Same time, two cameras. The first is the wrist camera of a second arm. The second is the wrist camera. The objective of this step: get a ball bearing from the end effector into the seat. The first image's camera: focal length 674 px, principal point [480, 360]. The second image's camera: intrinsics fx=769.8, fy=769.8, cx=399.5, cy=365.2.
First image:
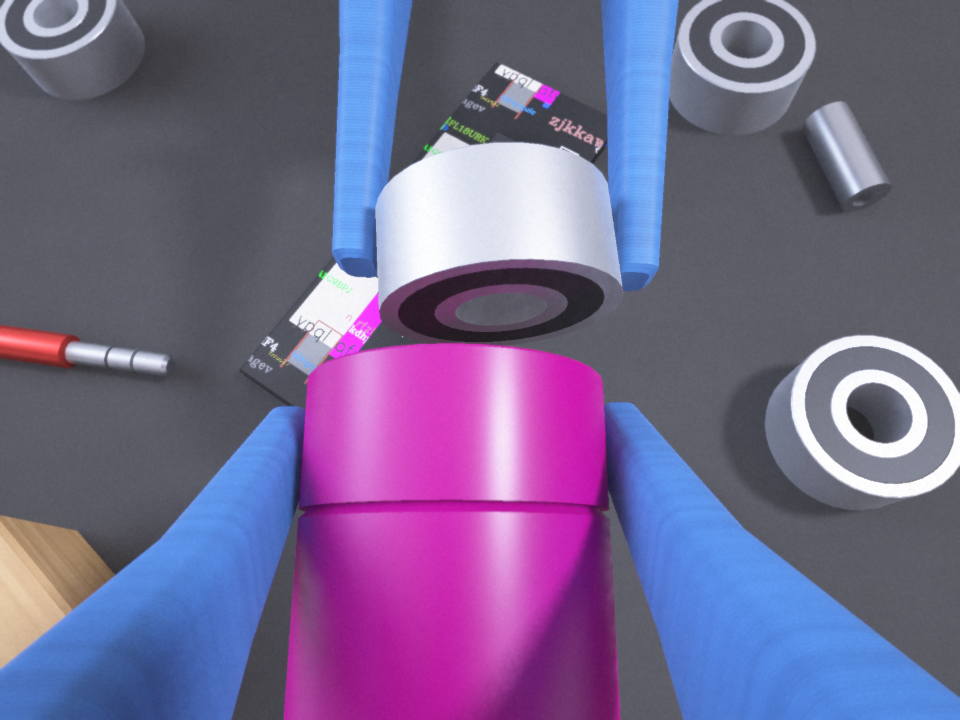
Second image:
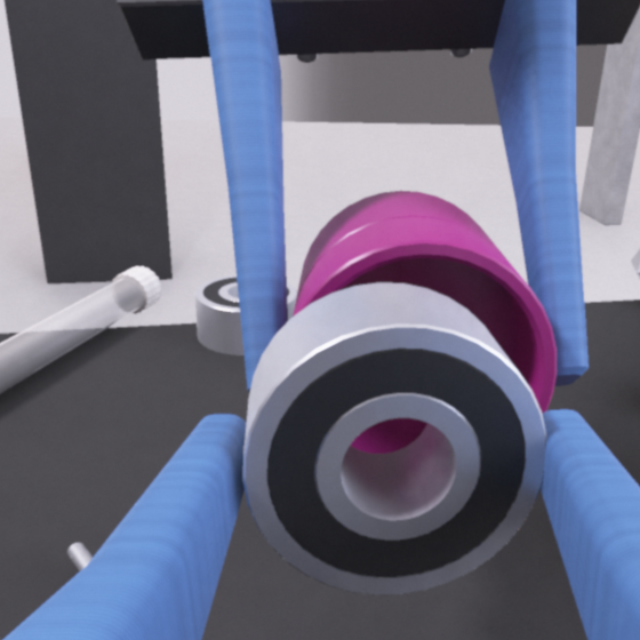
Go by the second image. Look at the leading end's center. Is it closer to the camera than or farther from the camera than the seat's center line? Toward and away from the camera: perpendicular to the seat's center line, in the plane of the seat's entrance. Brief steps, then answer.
The second image: leading end at [382, 409], seat at [422, 376]
The first image: leading end at [501, 310], seat at [456, 385]
Let g be the gap along the axis, d the offset away from the second image's camera, and s the offset to the right in the second image
s ≈ -7.1 mm
In the second image it looks 3.4 mm out along the axis: 0.39 g + 0.92 d + 0.06 s = 3.4
In the first image it looks 12.3 mm out along the axis: 0.97 g - 0.24 d + 0.03 s = 12.3
Solving: g = 12.6 mm, d = -1.2 mm
So: Closer
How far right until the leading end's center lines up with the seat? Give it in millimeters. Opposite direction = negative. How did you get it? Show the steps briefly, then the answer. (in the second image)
Leading end at [382, 409], seat at [422, 376]
Gap along the axis ≈ 12.5 mm
Pushed straight in, it lands at [378, 377]
Its miss has a component of 43.0 px left
Scale that way ≈ 6.08 px/mm
Offset = 43.0 / 6.08 = 7.1 mm
So: 7.1
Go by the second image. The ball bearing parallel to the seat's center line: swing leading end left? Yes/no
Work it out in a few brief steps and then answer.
Leading end at [382, 409]
10 mm back along its center line: [390, 440]
If it were straight, that would be at [385, 440]
The difference has a component of 5.2 px right
At about 7.29 px/mm, that's 5.2 / 7.29 = 0.7 mm
Its back end leans asin(0.7 / 10) = 4° that way, so its leading end points left
So: No
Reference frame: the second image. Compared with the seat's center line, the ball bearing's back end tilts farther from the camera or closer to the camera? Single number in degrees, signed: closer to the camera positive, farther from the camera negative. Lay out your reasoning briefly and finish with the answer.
Leading end at [382, 409]
10 mm back along its center line: [390, 440]
If it were straight, that would be at [385, 440]
The difference has a component of 1.0 px farther from the camera
At about 6.5 px/mm, that's 1.0 / 6.5 = 0.2 mm
Its back end leans asin(0.2 / 10) = 1° that way, so its leading end points closer to the camera
So: -1
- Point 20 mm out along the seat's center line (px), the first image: [457, 267]
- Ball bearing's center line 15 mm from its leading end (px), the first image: [493, 226]
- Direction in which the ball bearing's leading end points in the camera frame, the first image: [0.07, 0.96, -0.28]
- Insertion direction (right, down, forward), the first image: [0.00, 0.96, -0.27]
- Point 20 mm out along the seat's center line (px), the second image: [435, 431]
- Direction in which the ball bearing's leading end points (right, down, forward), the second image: [-0.14, -0.37, 0.92]
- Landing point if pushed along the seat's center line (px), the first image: [501, 385]
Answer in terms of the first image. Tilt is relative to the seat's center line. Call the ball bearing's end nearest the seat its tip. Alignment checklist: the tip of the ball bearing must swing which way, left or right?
left
